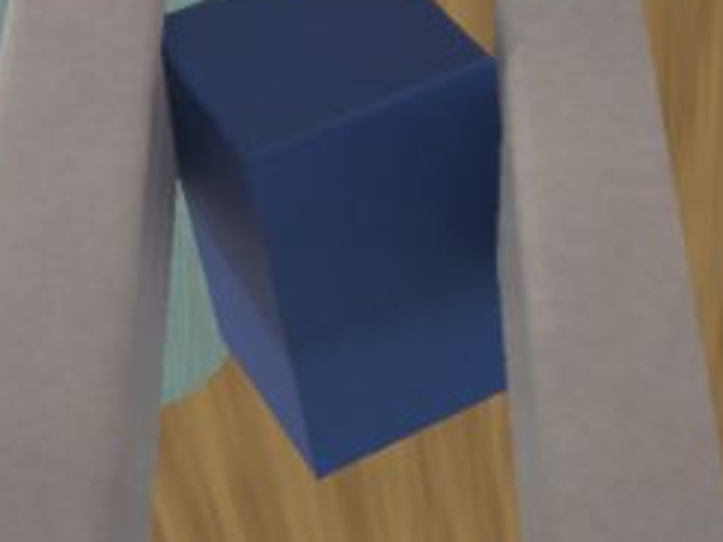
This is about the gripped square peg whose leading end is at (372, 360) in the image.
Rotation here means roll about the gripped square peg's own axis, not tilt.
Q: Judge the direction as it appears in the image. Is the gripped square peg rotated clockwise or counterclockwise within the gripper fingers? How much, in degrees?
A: counterclockwise, 26 degrees
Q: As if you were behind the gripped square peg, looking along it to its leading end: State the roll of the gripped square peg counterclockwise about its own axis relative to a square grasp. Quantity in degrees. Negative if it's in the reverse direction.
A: +26
